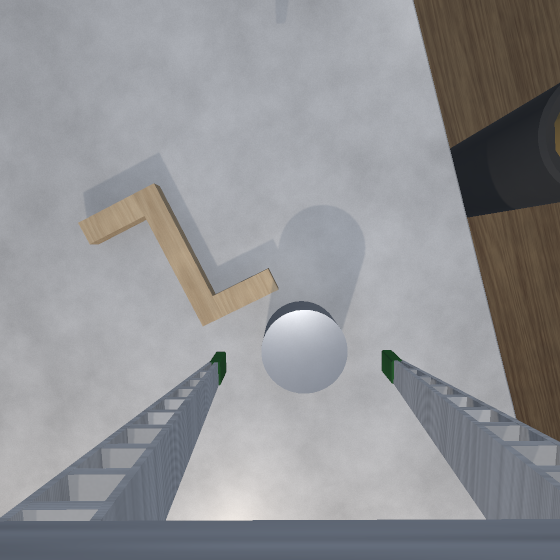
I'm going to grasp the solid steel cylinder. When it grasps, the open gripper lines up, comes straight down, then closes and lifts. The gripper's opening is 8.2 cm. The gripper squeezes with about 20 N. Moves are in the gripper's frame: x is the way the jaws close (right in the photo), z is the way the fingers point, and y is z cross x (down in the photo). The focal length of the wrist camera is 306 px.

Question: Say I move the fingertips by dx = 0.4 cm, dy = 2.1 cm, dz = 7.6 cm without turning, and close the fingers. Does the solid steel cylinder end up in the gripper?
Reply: Yes.

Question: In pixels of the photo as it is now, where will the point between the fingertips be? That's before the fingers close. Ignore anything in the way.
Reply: (301, 351)

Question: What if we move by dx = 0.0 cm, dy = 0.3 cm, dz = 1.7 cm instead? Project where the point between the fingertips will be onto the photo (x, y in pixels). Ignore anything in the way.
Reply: (301, 354)

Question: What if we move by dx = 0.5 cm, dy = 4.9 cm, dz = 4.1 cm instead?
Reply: (307, 408)

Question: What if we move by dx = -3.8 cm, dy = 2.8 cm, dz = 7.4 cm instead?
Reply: (248, 361)

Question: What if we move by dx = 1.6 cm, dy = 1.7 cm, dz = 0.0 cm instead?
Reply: (334, 391)
